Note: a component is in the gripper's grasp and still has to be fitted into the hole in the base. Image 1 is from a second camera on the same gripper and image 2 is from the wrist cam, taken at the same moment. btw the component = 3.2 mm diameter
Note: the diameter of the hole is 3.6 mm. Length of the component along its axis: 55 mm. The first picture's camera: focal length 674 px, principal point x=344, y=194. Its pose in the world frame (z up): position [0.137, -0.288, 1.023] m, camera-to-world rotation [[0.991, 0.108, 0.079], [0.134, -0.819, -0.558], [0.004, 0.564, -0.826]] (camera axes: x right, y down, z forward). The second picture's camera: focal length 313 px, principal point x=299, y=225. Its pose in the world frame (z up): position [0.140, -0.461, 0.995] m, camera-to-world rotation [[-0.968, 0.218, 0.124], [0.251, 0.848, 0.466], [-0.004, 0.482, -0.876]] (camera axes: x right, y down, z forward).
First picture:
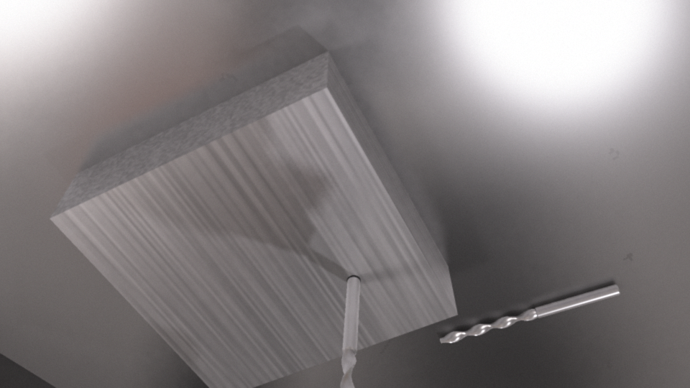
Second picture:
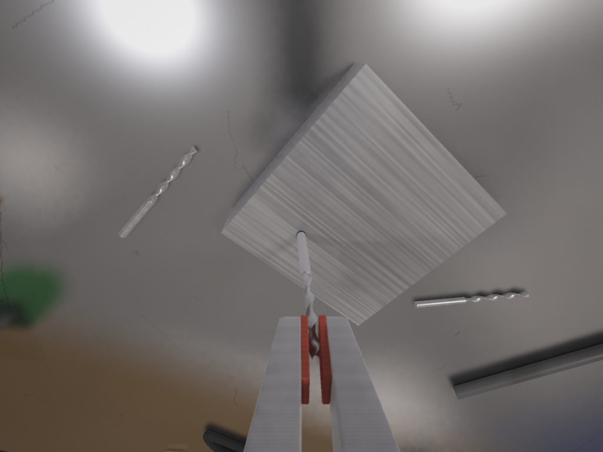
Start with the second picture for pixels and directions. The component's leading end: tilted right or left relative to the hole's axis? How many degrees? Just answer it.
left, 3°
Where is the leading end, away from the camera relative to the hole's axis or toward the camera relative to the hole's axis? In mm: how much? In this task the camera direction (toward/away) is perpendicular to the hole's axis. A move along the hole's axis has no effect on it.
0.0 mm
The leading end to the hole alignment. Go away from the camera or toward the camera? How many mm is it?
0.0 mm
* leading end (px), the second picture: x=301, y=235
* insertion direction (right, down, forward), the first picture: [0.00, -0.56, 0.83]
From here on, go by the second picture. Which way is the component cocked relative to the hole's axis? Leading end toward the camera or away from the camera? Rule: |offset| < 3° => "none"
none
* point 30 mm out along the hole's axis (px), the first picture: x=355, y=372
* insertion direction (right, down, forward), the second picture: [0.00, -0.48, 0.88]
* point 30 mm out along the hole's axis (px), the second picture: x=301, y=286
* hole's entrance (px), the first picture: x=353, y=280
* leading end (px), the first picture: x=353, y=281
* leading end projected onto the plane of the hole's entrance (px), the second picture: x=301, y=234
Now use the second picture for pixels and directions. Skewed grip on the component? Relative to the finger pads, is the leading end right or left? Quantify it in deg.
left, 3°
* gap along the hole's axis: 0.2 mm
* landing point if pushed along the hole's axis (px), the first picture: x=353, y=280
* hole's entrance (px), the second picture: x=301, y=234
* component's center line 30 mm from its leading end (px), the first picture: x=348, y=370
